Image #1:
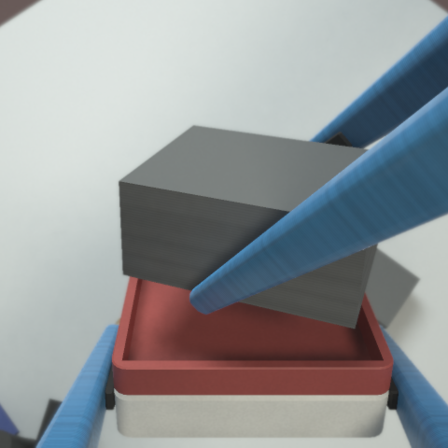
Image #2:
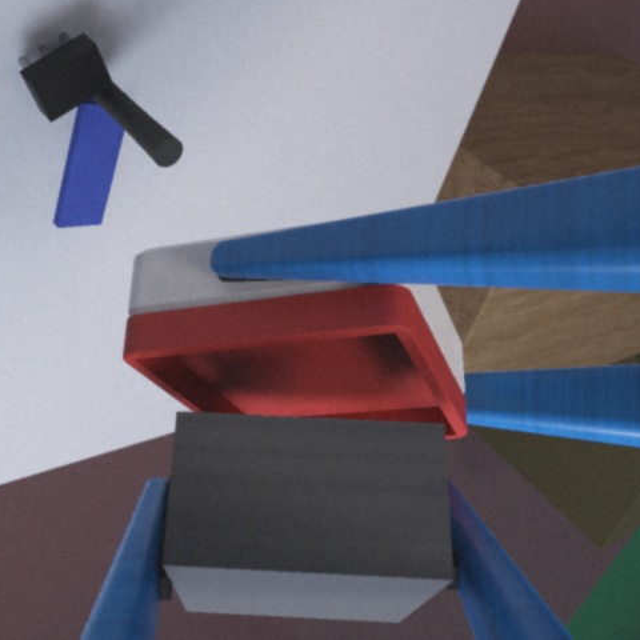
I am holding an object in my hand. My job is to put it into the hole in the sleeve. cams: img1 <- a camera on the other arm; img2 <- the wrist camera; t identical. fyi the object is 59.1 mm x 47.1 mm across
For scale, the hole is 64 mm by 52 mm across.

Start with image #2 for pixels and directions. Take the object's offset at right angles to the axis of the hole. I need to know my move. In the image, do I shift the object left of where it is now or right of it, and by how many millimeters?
Right of it, 2 mm

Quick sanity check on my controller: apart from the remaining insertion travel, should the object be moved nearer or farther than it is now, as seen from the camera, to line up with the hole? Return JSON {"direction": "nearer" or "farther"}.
{"direction": "farther"}

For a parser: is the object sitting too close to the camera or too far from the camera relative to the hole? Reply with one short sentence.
It is too close to the camera.

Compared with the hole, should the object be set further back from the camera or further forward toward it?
Further back
